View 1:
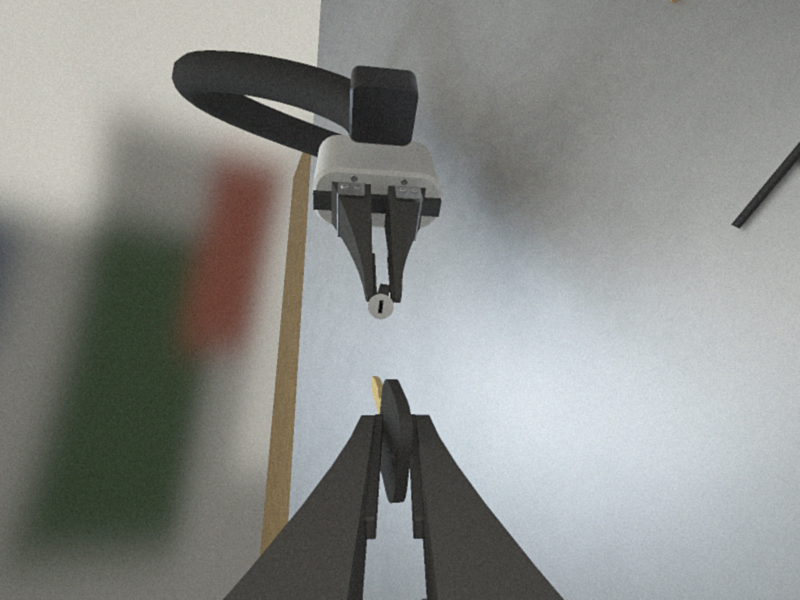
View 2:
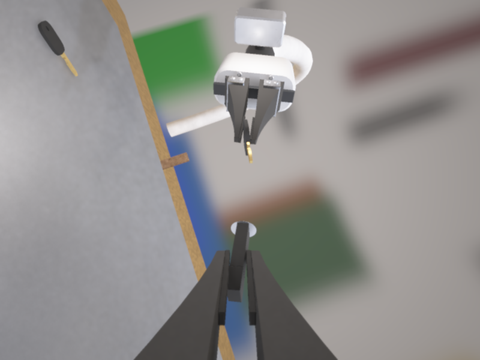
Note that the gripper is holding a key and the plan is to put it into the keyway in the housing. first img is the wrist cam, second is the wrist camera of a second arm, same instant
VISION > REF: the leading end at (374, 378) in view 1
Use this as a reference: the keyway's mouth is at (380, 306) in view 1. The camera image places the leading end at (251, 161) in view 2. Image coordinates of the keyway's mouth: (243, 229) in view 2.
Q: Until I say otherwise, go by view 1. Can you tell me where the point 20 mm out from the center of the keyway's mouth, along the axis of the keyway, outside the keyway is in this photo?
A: (378, 317)
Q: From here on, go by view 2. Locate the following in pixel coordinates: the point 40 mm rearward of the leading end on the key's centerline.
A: (245, 134)
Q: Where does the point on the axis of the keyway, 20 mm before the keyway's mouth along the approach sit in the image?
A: (247, 200)
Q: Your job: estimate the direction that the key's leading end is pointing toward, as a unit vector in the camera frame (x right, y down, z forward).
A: [0.08, 0.63, -0.77]
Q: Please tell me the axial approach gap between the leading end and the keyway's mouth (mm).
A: 67.2 mm
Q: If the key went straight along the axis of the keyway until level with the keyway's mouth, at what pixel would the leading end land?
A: (239, 239)
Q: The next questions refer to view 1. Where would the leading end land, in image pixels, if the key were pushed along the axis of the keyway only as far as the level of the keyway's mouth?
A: (384, 323)
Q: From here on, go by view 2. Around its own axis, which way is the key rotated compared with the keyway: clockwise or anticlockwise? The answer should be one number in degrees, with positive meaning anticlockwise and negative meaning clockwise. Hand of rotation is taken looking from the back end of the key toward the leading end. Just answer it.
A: 2.2
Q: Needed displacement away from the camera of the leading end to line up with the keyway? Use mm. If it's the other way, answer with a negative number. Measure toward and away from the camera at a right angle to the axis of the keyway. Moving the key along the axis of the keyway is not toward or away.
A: -8.3
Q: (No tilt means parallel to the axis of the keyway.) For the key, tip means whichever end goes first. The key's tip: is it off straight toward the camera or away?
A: Toward, by 2.1°.
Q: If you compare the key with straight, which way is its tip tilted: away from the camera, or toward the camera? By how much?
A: Toward the camera, 2.1 degrees
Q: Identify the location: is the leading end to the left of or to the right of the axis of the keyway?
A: Left
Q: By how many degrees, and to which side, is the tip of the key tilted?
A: 11.8° to the right
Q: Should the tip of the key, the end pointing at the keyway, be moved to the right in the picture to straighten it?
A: No
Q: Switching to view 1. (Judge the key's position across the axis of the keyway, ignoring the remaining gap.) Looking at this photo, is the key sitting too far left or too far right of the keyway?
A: It's sitting too far right.
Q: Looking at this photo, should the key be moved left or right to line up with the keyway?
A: It should be moved left.
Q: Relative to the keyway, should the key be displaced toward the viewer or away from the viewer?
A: Toward the viewer
